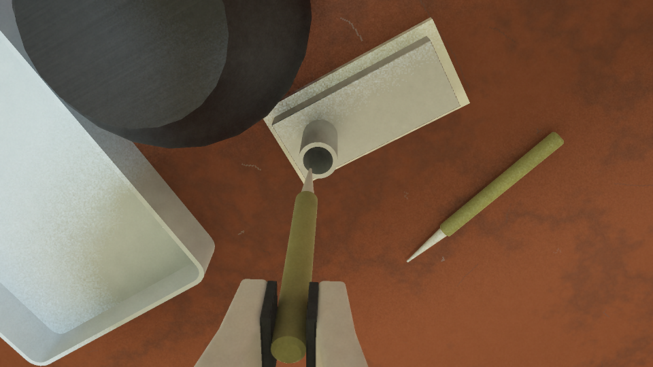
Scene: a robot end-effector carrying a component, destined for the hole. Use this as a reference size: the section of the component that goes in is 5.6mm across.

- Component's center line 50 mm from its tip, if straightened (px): (302, 232)
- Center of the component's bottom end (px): (310, 169)
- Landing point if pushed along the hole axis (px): (311, 160)
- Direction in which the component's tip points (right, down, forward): [0.02, -0.42, 0.91]
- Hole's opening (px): (317, 160)
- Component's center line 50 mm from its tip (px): (302, 232)

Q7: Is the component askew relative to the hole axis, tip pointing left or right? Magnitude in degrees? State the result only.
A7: 0°
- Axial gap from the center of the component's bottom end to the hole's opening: 0.92 cm
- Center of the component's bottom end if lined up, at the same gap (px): (317, 169)
